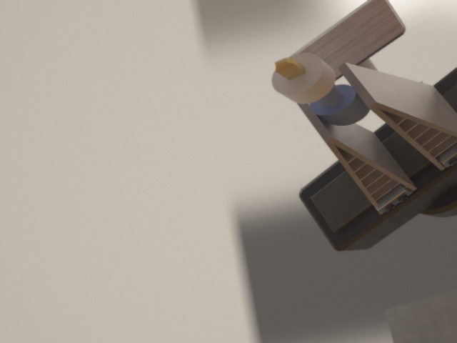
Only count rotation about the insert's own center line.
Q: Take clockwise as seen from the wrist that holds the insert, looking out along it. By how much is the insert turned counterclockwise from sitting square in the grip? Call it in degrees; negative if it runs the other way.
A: +20

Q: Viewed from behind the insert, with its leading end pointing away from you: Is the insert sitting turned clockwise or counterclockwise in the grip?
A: Counterclockwise

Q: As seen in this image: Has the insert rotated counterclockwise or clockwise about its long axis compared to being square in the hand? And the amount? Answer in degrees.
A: Clockwise, 20°

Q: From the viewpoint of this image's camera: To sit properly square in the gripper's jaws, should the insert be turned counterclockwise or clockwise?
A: Counterclockwise
